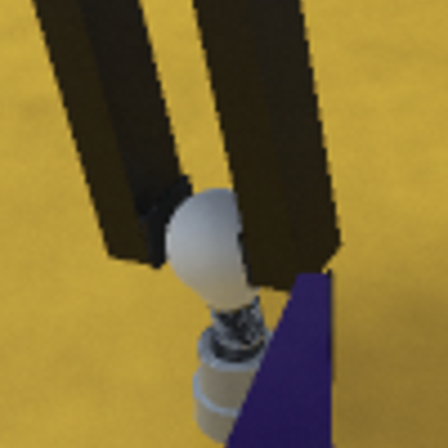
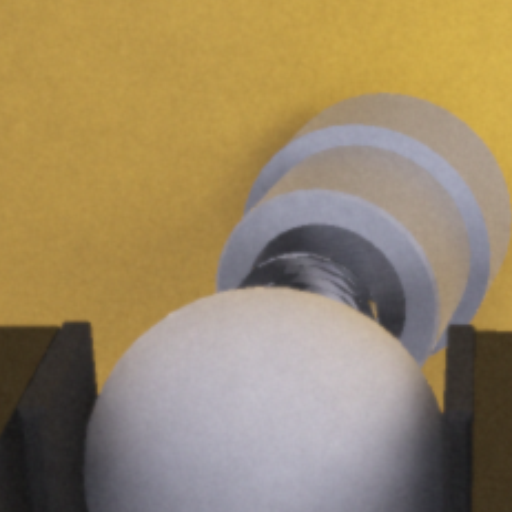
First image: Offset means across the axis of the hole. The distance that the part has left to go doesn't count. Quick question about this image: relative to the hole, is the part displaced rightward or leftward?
It's displaced rightward.
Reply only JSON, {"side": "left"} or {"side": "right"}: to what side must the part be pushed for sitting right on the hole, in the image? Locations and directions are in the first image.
{"side": "left"}
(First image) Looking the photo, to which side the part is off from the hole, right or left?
Right
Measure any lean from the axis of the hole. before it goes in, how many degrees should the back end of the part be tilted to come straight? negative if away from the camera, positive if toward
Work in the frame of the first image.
+6°
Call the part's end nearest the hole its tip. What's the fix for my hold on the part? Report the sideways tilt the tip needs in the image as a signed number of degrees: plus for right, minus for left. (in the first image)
-9°
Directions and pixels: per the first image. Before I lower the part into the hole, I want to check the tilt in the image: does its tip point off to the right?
Yes
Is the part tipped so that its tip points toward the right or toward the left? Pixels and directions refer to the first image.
Its tip points toward the right.
